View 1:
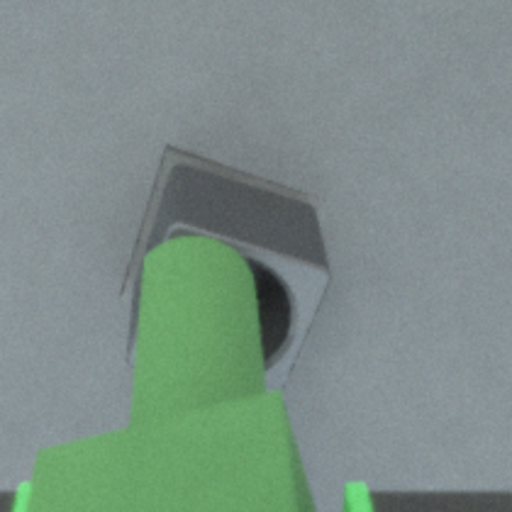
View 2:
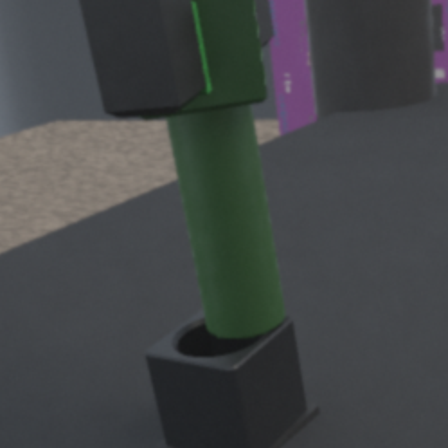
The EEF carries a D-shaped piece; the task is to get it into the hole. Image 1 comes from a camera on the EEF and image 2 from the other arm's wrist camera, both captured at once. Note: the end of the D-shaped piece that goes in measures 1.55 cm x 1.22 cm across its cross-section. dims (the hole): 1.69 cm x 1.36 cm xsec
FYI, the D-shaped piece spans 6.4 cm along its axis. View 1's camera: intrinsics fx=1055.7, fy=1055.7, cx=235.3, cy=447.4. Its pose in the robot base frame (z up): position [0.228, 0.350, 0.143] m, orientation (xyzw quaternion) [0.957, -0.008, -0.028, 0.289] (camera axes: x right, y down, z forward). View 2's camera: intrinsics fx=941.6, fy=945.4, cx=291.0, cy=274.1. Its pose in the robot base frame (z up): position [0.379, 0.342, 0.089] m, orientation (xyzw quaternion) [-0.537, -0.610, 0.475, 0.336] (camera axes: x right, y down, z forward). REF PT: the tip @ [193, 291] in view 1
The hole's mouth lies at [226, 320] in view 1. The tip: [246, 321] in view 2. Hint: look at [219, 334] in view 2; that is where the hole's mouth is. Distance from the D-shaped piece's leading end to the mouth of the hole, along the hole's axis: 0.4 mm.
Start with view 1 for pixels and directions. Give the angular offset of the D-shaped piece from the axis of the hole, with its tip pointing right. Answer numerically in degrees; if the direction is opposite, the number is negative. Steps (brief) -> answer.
Tip at [193, 291]
30 mm back along its center line: [193, 423]
If it were straight, that would be at [193, 424]
The difference has a component of 0.3 px right
At about 9.76 px/mm, that's 0.3 / 9.76 = 0.0 mm
Its tail end leans asin(0.0 / 30) = 0° that way
=> 0

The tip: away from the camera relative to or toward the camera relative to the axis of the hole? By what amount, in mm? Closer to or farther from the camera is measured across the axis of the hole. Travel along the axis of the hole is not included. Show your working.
View 1: tip at [193, 291], hole at [226, 320]
View 2: tip at [246, 321], hole at [219, 334]
Let g be the gap along the axis, d the offset away from view 1's camera, and s the offset to the right in view 1
s ≈ -4.1 mm
In view 1 it looks -3.9 mm out along the axis: 0.48 g + 0.88 d + 0.03 s = -3.9
In view 2 it looks 1.3 mm out along the axis: 0.9 g + 0.16 d - 0.4 s = 1.3
Solving: g = 0.4 mm, d = -4.5 mm
=> 4.5 mm toward

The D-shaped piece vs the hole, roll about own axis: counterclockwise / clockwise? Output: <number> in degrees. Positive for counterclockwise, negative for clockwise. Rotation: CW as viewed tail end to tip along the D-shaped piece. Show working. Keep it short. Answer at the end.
Across its tip, its midline runs from [152, 302] to [235, 280]
Matched to the hole, that would run from [151, 279] to [234, 303]
So it's rolled about 34° counterclockwise
=> +34

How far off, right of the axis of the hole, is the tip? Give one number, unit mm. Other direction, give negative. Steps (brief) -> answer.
Tip at [193, 291], hole at [226, 320]
Gap along the axis ≈ 0.4 mm
Pushed straight in, it lands at [193, 289]
Its miss has a component of 32.0 px left
Scale that way ≈ 7.85 px/mm
Offset = 32.0 / 7.85 = 4.1 mm
=> -4.1
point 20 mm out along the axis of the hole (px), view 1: [230, 405]
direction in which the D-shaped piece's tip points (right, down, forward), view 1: [-0.03, -0.57, 0.82]
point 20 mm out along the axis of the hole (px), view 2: [200, 237]
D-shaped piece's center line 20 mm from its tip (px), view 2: [229, 225]
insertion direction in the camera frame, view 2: [0.15, 0.91, 0.39]
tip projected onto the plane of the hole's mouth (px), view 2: [246, 323]

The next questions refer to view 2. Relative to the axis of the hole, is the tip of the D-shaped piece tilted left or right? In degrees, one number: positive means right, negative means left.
0

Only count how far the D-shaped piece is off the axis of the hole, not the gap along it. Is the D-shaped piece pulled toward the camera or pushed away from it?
pushed

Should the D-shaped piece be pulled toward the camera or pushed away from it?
pulled
